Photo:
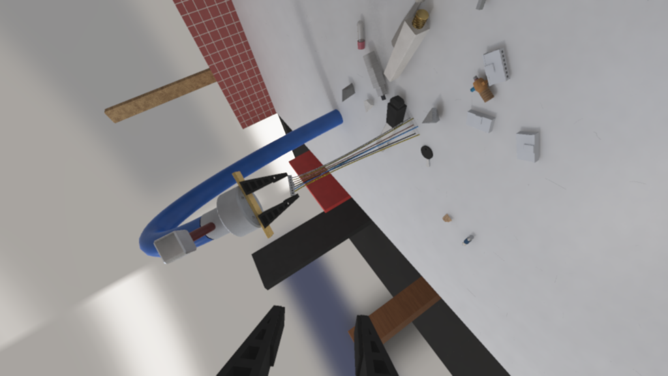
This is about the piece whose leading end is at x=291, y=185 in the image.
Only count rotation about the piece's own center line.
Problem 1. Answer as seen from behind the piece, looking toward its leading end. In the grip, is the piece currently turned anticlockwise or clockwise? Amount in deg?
anticlockwise, 18 deg
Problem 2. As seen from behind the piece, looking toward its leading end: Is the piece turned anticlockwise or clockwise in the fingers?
anticlockwise
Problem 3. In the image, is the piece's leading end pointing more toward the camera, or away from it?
toward
